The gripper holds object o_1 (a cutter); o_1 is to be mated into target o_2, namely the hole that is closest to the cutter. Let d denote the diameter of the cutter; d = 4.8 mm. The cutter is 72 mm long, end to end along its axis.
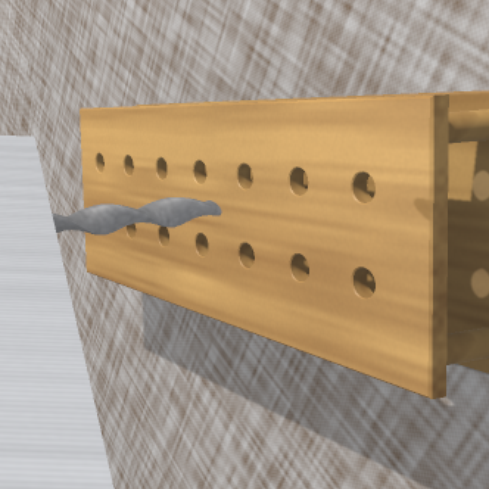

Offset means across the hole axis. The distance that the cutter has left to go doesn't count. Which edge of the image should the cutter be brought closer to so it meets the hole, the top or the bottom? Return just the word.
top

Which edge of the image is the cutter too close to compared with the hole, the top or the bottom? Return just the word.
bottom
